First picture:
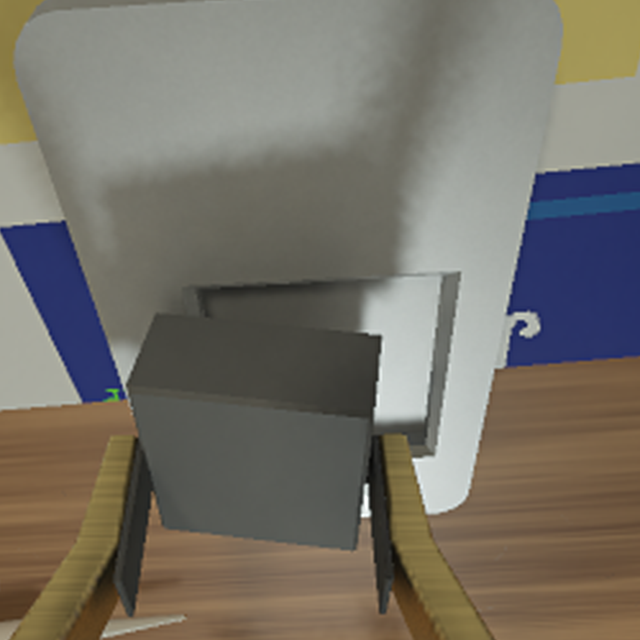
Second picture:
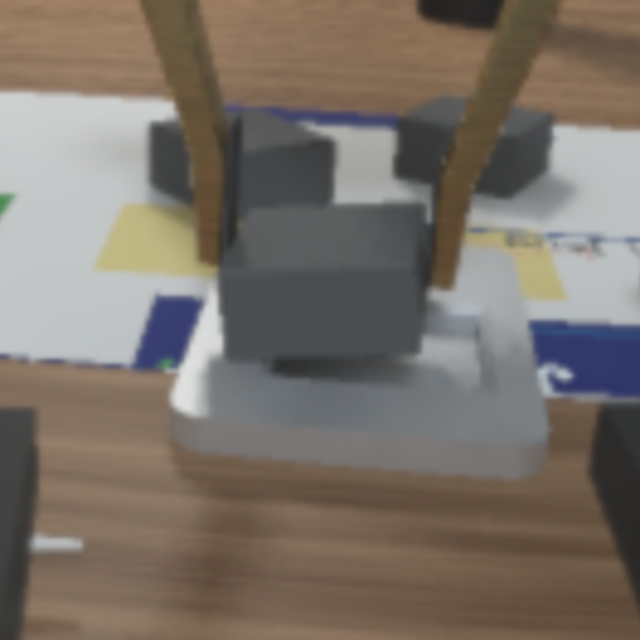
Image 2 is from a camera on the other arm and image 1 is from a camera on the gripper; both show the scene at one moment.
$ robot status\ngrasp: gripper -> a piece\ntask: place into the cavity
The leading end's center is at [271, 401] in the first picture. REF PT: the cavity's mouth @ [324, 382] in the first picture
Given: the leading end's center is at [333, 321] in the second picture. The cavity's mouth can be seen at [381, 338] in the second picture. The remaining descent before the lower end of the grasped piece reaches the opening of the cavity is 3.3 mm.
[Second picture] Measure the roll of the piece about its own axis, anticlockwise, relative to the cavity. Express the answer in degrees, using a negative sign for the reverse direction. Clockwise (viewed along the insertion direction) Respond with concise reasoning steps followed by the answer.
Across its leading end, its midline runs from [246, 324] to [421, 318]
Matched to the cavity, that would run from [245, 326] to [422, 316]
So it's rolled about 4° clockwise
Answer: -4
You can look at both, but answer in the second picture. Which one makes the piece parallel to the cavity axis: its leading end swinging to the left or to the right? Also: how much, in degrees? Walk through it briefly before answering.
Leading end at [333, 321]
20 mm back along its center line: [325, 233]
If it were straight, that would be at [340, 233]
The difference has a component of 14.5 px to the left
At about 4.78 px/mm, that's 14.5 / 4.78 = 3.0 mm
Its tail end leans asin(3.0 / 20) = 9° that way, so its leading end points to the right
Answer: Left, 9°
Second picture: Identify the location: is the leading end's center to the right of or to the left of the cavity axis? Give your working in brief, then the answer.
Leading end at [333, 321], cavity at [381, 338]
Gap along the axis ≈ 3.3 mm
Pushed straight in, it lands at [332, 336]
Its miss has a component of 49.3 px to the left
Scale that way ≈ 4.65 px/mm
Offset = 49.3 / 4.65 = 10.6 mm
Answer: Left
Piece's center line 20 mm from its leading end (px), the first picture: [253, 480]
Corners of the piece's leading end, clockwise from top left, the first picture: [162, 314], [377, 335], [360, 473], [188, 454]
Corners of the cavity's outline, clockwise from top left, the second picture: [287, 292], [478, 308], [488, 389], [270, 371]
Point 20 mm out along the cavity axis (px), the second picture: [389, 250]
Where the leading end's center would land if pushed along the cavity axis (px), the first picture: [271, 389]
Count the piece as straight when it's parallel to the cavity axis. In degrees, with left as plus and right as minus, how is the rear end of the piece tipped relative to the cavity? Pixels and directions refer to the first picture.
+9°
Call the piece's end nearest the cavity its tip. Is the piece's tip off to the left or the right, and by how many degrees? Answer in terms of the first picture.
The right, 9°
